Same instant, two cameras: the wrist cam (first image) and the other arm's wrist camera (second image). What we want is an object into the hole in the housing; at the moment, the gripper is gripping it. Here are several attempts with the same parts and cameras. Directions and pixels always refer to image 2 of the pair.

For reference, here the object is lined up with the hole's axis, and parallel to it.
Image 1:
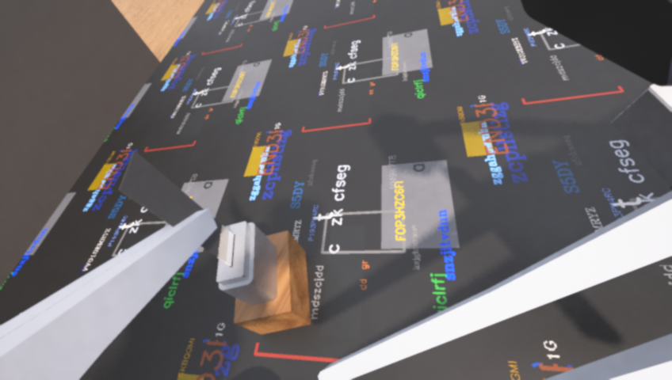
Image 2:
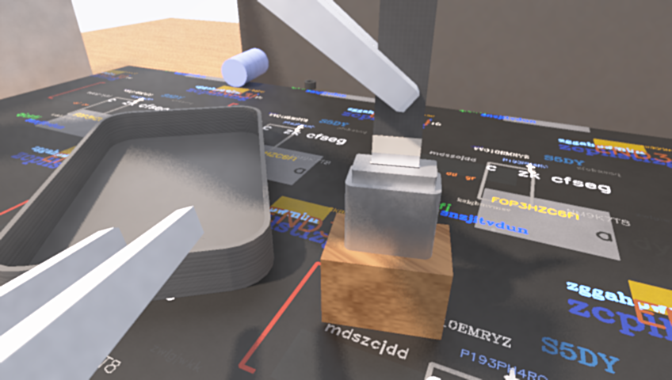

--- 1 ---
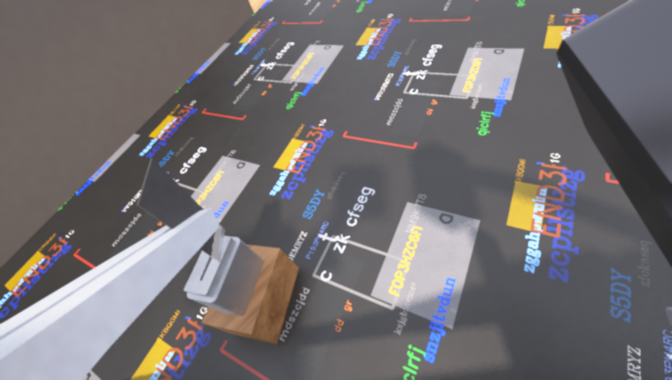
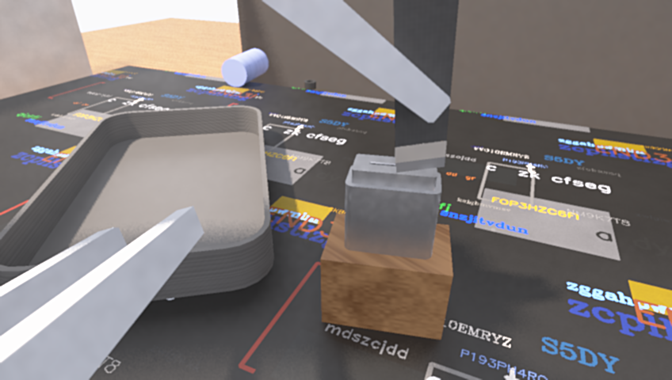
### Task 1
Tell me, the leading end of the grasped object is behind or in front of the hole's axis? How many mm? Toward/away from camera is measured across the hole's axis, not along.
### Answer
In front, 5 mm

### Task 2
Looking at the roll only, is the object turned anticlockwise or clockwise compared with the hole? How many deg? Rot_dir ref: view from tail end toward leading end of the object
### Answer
Anticlockwise, 14 degrees

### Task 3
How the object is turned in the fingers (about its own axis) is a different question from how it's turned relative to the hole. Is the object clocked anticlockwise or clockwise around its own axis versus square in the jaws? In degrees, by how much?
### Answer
Clockwise, 7 degrees

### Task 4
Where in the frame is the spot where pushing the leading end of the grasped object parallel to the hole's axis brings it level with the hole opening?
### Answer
(419, 173)

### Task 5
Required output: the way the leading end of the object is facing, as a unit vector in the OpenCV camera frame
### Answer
[0.10, 0.74, 0.66]

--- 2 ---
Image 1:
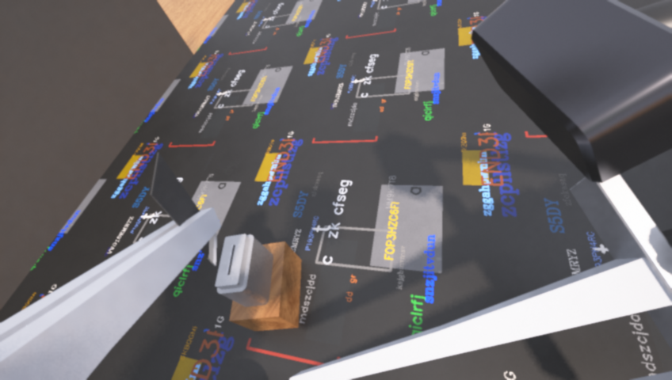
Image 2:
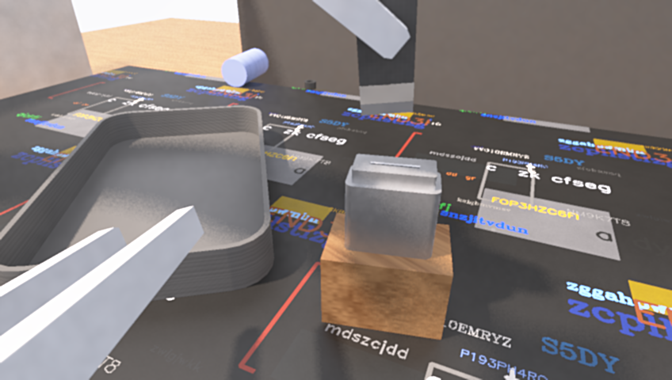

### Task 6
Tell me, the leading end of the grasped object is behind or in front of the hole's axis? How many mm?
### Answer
In front, 4 mm

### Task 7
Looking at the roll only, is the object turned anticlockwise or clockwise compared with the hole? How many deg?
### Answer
Anticlockwise, 9 degrees

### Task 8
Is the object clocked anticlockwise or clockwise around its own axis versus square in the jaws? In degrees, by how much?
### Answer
Anticlockwise, 2 degrees

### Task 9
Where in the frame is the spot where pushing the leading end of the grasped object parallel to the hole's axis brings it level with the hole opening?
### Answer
(383, 169)

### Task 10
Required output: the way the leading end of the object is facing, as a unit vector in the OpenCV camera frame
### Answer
[0.09, 0.70, 0.71]

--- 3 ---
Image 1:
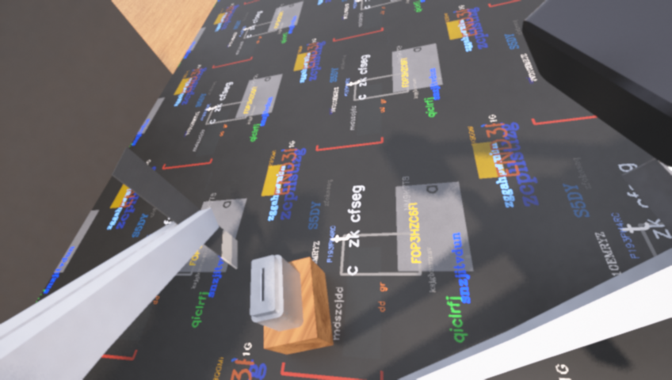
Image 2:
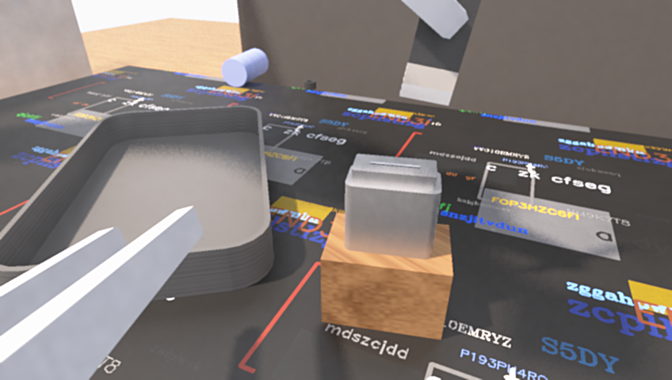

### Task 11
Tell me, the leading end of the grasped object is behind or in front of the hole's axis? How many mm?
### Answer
Behind, 1 mm

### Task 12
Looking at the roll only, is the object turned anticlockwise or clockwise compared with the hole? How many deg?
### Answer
Anticlockwise, 11 degrees

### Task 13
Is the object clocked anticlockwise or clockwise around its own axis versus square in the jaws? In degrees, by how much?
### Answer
Anticlockwise, 10 degrees

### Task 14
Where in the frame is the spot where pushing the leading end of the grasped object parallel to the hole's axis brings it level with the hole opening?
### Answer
(416, 165)

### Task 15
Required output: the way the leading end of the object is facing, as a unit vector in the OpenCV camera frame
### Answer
[-0.19, 0.89, 0.42]

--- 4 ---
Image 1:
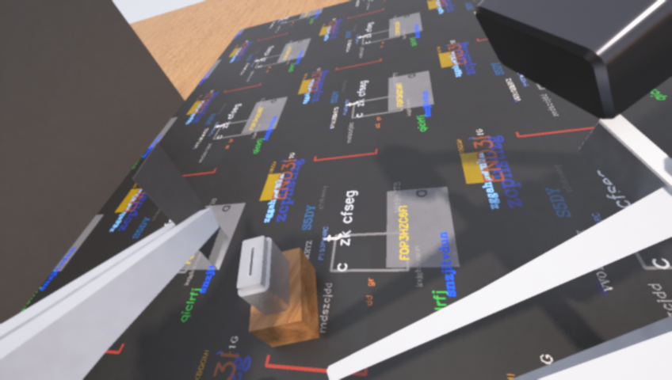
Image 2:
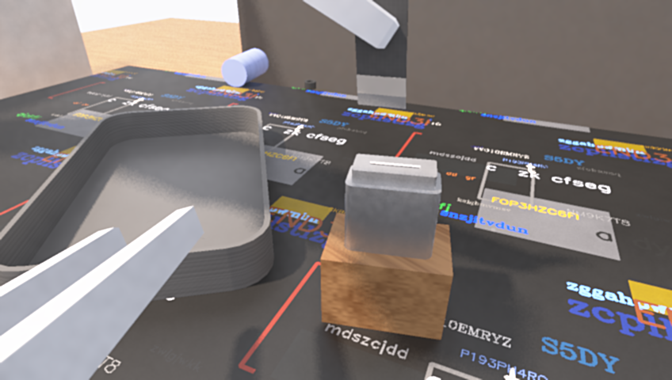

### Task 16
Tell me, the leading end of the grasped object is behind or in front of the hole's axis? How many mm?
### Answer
Behind, 4 mm

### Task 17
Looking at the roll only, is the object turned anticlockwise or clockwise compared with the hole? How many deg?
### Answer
Clockwise, 10 degrees

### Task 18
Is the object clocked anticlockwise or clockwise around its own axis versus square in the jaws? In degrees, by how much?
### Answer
Clockwise, 11 degrees

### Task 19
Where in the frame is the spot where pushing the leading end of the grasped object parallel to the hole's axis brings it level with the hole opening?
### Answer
(378, 159)

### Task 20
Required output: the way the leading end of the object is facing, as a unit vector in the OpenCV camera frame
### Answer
[0.08, 0.79, 0.61]
